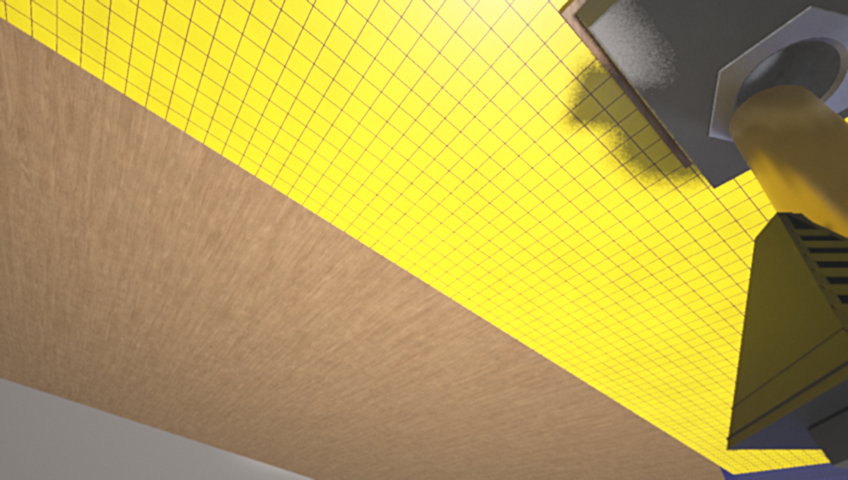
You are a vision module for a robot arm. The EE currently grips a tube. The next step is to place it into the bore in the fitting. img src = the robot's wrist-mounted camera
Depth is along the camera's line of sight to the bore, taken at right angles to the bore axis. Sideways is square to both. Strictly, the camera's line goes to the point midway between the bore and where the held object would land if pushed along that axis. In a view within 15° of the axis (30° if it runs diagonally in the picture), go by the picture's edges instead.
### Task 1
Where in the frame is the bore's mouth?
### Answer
(788, 87)
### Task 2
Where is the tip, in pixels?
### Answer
(770, 118)
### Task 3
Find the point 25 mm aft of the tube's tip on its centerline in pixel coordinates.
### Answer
(796, 149)
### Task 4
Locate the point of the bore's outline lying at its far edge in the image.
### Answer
(816, 106)
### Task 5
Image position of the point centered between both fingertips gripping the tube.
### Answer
(844, 225)
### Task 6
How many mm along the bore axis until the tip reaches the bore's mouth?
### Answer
3 mm
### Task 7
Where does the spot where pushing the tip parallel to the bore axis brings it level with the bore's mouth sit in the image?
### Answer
(766, 115)
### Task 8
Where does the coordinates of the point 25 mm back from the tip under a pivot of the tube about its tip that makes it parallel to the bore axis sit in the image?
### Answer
(815, 150)
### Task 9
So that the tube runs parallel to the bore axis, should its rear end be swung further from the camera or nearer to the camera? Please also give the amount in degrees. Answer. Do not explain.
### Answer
11 deg further
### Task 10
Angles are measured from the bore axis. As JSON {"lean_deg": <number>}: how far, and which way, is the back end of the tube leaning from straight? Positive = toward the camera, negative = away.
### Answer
{"lean_deg": 11}
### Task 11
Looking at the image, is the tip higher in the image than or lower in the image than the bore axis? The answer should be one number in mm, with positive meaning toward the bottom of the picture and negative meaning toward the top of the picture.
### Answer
+10
